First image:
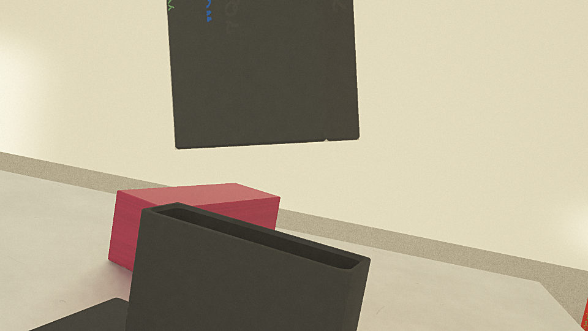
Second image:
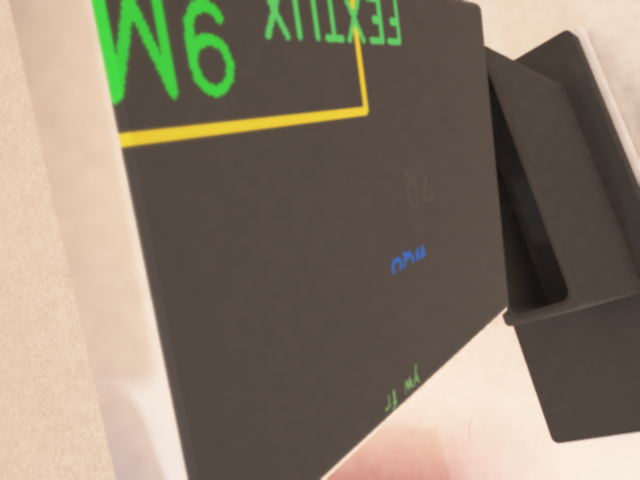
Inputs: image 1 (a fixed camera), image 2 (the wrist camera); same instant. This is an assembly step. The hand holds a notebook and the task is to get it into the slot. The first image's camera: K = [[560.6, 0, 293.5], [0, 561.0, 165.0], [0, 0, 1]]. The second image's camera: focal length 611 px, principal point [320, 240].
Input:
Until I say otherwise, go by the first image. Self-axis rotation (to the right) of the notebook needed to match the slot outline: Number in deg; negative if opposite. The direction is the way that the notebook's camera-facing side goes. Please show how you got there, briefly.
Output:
Across its leading end, its midline runs from [240, 146] to [273, 144]
Matched to the slot, that would run from [247, 145] to [267, 144]
So it's rolled about 20° to the left
Final answer: 20

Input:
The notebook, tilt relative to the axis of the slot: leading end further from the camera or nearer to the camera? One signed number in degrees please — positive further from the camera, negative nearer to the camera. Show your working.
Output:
If it were straight, the notebook would be seen about 84° from end-on
It's seen about 90° from end-on
Its rear end leans 90 - 84 = 6° further from the camera, so its leading end points nearer to the camera
Final answer: -6

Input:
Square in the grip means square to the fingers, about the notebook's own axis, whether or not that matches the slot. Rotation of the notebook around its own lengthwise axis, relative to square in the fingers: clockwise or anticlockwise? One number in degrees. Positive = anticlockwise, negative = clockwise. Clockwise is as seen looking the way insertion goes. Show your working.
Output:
Across its leading end, its midline runs from [240, 146] to [273, 144]
Square in the fingers, that would run from [240, 146] to [274, 144]
So it's rolled about 1° anticlockwise
Final answer: 1

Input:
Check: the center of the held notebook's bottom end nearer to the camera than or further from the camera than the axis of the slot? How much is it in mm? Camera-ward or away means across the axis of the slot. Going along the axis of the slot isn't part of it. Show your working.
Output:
The first image: leading end at [257, 145], slot at [253, 232]
The second image: leading end at [464, 165], slot at [495, 184]
Let g be the gap along the axis, d the offset away from the first image's camera, and s the offset to the right in the first image
s ≈ -3.8 mm
In the first image it looks 32.4 mm out along the axis: 0.97 g + 0.26 d = 32.4
In the second image it looks -3.9 mm across the axis (down is positive): 0.85 d - 0.53 s = -3.9
Solving: g = 35.3 mm, d = -7.0 mm
Final answer: Nearer, 7.0 mm

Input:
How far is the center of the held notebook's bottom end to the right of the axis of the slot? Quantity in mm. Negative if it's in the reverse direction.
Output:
-3.8

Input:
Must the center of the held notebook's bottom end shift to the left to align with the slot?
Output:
No

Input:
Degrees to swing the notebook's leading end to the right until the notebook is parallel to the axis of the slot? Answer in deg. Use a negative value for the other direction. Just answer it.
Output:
-13
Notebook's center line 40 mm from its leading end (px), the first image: [251, 37]
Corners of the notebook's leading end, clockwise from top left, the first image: [175, 149], [327, 141], [360, 139], [207, 147]
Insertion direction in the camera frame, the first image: [-0.17, 0.98, 0.13]
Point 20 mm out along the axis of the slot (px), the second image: [466, 179]
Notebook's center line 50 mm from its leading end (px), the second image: [373, 195]
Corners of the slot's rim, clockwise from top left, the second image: [432, 85], [480, 55], [569, 299], [511, 316]
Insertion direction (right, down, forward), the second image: [0.66, 0.00, 0.75]
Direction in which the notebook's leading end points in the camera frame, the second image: [0.58, -0.23, 0.78]
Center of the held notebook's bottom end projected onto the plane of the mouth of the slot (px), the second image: [517, 175]
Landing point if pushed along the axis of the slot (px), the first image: [242, 235]
